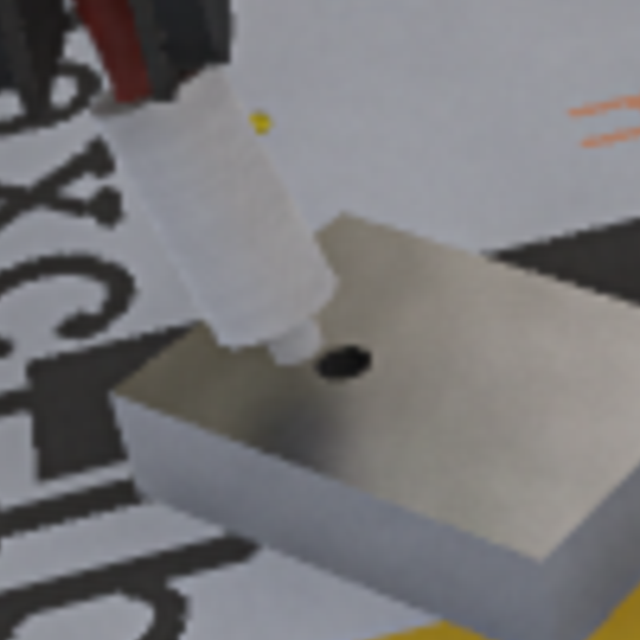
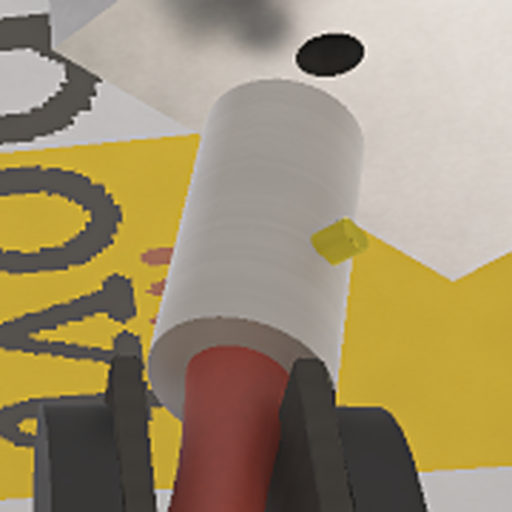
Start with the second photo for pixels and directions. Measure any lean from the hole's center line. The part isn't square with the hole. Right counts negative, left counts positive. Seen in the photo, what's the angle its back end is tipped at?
13°
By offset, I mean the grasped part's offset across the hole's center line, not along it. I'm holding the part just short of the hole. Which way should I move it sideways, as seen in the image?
Right.
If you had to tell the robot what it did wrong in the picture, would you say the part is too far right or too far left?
I'd say it's too far left.
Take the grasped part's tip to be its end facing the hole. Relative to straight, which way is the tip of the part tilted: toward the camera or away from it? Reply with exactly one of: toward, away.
away
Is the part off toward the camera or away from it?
away
